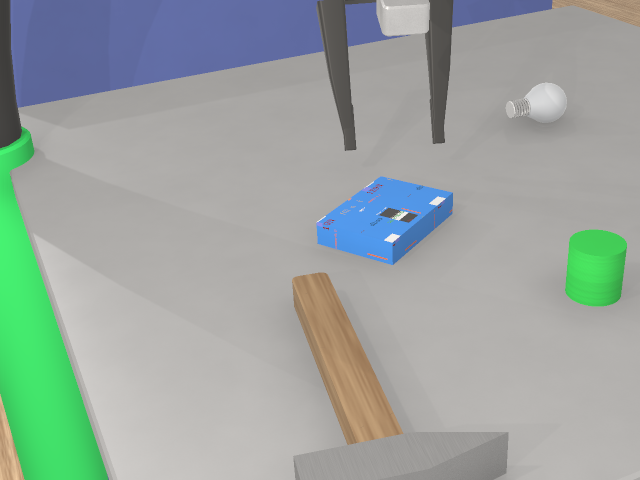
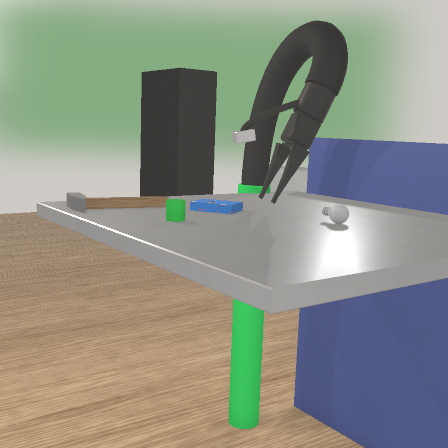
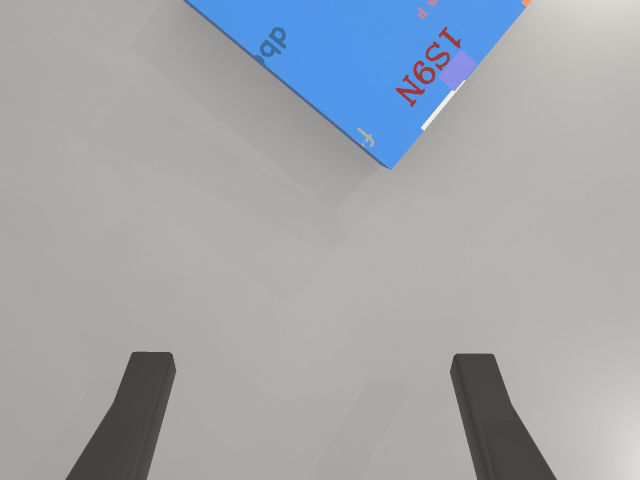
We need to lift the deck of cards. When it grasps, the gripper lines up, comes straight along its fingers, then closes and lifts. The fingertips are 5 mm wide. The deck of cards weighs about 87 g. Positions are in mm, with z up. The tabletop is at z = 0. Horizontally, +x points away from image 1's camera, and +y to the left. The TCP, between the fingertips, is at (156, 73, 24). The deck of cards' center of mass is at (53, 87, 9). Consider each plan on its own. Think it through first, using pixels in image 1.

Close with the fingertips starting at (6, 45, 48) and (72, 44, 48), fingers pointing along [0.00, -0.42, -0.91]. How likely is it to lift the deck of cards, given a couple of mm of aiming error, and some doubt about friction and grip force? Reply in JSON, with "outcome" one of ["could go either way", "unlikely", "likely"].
Open fingertips: (451, 195) and (440, 157)
Their height above the table: 48 mm
Way in: clear.
Between the pads: nothing. They close 69 mm to the side of it.
Answer: {"outcome": "unlikely"}

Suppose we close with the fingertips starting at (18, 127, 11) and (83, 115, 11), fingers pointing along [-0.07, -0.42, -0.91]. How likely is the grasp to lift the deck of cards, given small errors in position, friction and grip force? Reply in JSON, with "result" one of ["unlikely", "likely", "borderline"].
Open fingertips: (334, 240) and (348, 200)
Their height above the table: 11 mm
Way in: clear.
The fingers overlap it by 9 mm from their tips.
They meet a corner or a slope.
That's too steep for friction to hold.
Answer: {"result": "unlikely"}

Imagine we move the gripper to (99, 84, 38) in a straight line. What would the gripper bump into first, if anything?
Path of the gripper's tip: (394, 146) to (385, 158)
Height above the table: 24 mm to 38 mm
Nothing is in the way.
Answer: Nothing
